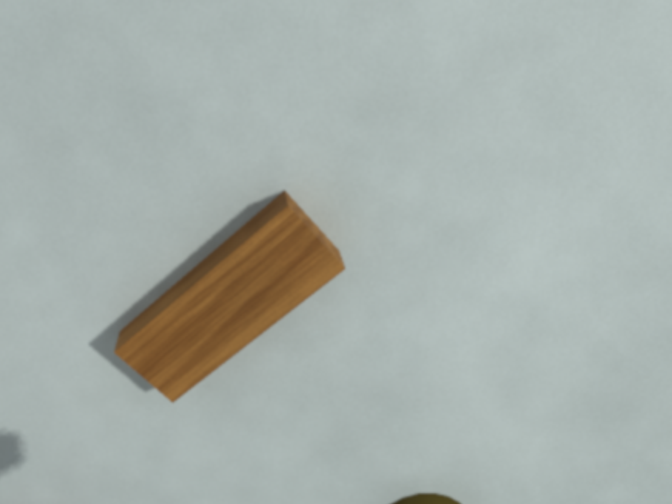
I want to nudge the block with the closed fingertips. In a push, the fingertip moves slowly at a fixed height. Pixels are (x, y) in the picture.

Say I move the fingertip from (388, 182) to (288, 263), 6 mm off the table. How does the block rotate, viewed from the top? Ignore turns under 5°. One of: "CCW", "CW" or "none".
none
